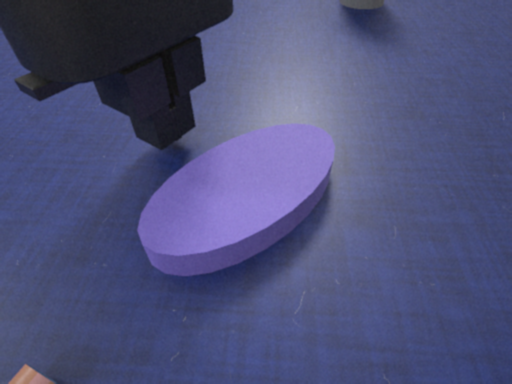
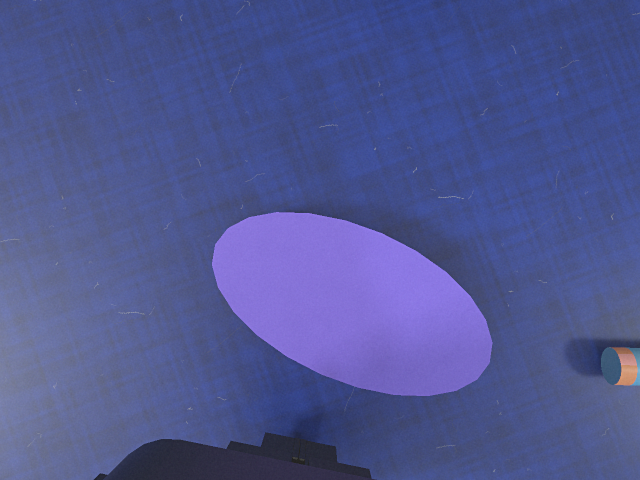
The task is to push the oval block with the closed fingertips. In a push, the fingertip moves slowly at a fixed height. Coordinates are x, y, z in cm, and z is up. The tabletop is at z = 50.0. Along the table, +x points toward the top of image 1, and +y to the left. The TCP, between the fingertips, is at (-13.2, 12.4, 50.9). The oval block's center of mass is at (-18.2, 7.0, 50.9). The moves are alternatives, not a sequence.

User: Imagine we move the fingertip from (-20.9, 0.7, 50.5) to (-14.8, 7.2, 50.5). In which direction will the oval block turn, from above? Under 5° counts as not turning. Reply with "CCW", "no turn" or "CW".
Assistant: CCW

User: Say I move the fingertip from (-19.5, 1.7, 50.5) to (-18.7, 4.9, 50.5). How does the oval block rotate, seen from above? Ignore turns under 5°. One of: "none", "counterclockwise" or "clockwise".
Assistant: none

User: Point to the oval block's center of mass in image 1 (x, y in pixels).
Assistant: (248, 188)

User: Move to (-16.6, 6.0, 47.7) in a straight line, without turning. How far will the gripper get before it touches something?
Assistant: About 2.4 cm

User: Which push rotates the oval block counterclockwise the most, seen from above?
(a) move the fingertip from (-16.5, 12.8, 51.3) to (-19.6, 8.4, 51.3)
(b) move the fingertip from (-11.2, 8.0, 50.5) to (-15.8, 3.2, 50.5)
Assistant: (a)
